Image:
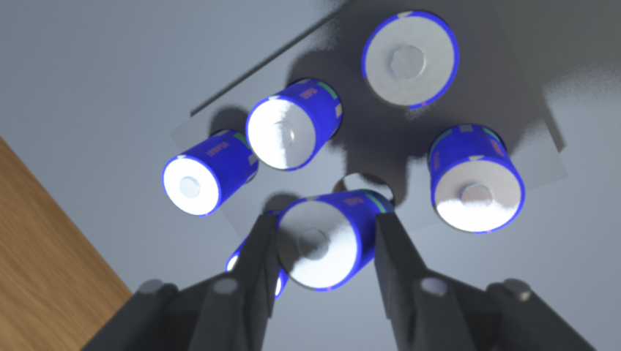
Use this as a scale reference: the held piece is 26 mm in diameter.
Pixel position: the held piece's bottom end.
x=364, y=221
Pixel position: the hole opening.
x=362, y=202
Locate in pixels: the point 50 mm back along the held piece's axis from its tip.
x=314, y=244
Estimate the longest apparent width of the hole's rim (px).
62 px
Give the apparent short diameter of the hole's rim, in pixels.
54 px
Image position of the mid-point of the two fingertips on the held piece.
x=326, y=239
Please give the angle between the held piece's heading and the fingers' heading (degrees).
29°
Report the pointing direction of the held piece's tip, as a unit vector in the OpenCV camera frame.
[0.42, -0.03, 0.91]
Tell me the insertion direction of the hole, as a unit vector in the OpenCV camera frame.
[0.30, -0.39, 0.87]
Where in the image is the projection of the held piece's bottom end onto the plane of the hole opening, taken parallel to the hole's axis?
x=369, y=202
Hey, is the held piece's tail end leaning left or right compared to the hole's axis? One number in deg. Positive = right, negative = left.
-13
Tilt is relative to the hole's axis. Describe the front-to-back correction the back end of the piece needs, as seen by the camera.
Leaning away from the camera
